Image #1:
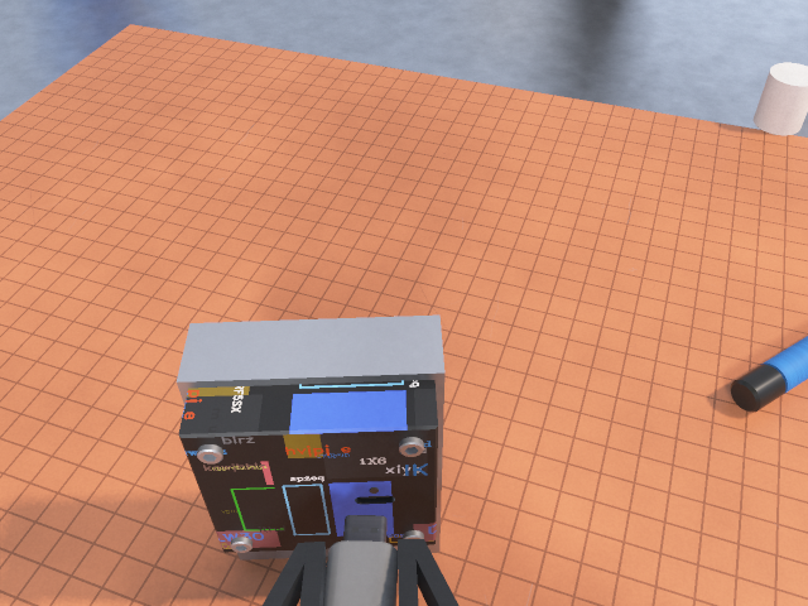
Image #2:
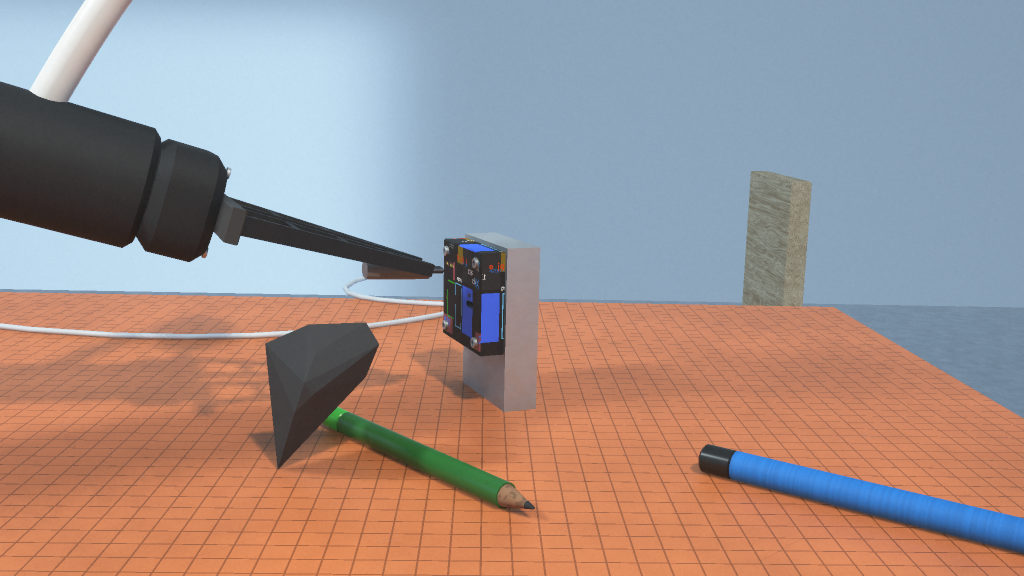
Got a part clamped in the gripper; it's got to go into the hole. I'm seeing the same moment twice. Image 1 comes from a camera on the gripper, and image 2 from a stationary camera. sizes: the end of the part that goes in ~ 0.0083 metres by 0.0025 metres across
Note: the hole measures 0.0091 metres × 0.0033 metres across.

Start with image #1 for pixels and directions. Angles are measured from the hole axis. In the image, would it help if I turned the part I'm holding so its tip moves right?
No
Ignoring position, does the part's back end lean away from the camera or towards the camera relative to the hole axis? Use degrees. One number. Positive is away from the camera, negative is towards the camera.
-1
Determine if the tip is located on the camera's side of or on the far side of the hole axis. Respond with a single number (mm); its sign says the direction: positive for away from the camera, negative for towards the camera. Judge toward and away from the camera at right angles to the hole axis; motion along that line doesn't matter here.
-17
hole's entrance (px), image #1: (374, 500)
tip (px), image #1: (366, 517)
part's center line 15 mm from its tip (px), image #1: (360, 591)
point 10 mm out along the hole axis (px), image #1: (375, 541)
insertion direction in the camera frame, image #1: [-0.03, -0.70, 0.71]
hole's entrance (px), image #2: (469, 304)
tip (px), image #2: (441, 269)
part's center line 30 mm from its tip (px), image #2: (379, 269)
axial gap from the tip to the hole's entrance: 14 mm
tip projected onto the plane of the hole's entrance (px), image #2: (469, 268)
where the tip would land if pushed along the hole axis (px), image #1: (366, 456)
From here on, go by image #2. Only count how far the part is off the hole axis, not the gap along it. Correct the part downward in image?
Yes
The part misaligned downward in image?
No
